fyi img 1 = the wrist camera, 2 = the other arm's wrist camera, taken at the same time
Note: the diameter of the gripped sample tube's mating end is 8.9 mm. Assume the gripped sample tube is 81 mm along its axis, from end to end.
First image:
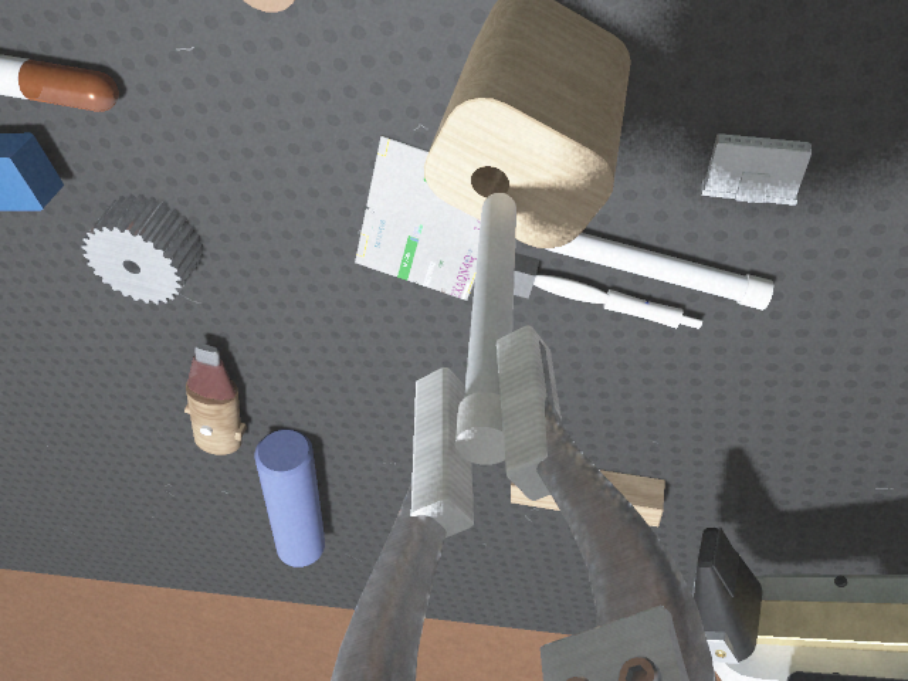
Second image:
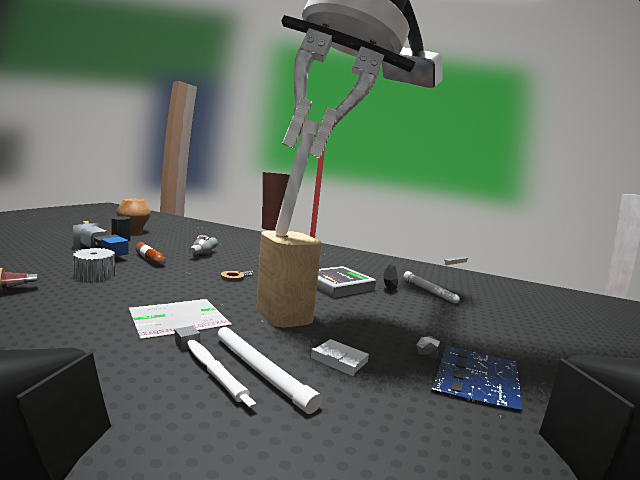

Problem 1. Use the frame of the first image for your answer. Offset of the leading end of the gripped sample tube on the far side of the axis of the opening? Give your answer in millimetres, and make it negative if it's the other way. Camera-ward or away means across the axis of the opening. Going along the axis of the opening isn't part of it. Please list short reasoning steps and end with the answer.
The first image: tip at [499, 201], opening at [490, 182]
The second image: tip at [280, 236], opening at [282, 235]
Let g be the gap along the axis, d the offset away from the first image's camera, and s the offset to the right in the first image
s ≈ 3.7 mm
In the first image it looks 3.7 mm out along the axis: 0.61 g + 0.79 d - 0.01 s = 3.7
In the second image it looks -0.7 mm out along the axis: 0.98 g - 0.11 d - 0.15 s = -0.7
Solving: g = 0.4 mm, d = 4.5 mm
=> 4.5
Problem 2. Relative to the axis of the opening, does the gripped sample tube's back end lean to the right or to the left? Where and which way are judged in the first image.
Right
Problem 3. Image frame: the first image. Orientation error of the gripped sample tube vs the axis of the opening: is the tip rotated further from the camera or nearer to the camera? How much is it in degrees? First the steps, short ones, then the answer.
If it were straight, the gripped sample tube would be seen about 39° from end-on
It's seen about 33° from end-on
Its back end leans 39 - 33 = 6° nearer to the camera, so its tip points further from the camera
=> Further, 6 degrees
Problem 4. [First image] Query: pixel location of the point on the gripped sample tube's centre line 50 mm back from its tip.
[491, 330]
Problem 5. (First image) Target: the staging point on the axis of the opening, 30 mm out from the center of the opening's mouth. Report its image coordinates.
[465, 261]
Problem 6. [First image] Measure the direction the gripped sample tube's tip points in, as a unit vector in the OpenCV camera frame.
[0.08, -0.68, 0.73]
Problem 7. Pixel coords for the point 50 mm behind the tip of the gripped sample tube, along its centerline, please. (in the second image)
[299, 166]
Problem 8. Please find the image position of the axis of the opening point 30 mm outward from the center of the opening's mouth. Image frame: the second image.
[286, 193]
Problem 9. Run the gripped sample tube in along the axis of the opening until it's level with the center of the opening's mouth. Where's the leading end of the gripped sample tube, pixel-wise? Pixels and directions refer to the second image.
[280, 236]
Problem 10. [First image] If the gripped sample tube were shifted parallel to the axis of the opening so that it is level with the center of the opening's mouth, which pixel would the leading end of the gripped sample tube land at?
[499, 200]
